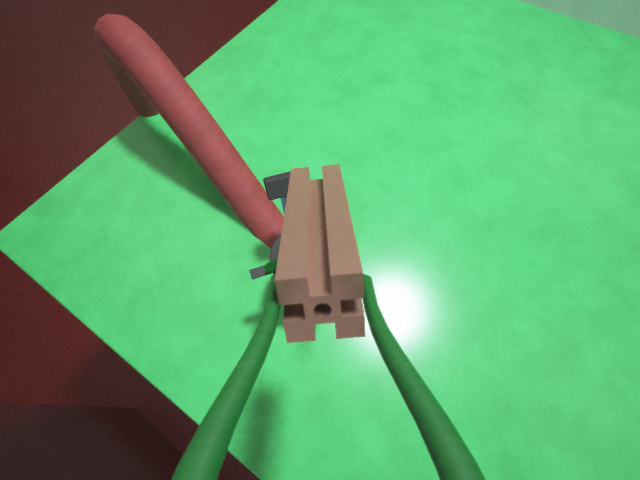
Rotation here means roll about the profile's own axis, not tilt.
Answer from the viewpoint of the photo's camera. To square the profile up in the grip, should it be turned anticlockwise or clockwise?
clockwise

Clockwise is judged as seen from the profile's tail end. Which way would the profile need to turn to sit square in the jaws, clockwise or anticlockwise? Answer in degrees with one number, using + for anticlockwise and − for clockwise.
-7

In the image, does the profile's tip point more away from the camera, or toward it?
away

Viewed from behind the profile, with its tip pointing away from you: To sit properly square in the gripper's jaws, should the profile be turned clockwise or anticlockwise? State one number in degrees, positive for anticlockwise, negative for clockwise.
-7
